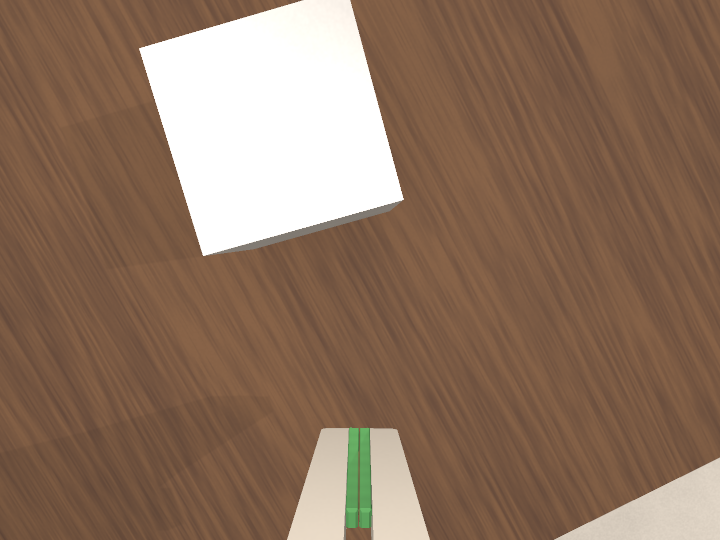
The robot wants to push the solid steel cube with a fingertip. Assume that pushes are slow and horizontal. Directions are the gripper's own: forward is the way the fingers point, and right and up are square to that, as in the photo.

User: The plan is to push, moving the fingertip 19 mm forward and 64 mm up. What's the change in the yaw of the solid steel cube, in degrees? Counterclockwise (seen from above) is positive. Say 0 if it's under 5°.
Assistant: 23

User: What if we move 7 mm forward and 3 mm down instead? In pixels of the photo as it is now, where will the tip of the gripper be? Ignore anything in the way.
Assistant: [359, 426]

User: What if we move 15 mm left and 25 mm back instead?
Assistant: [274, 533]
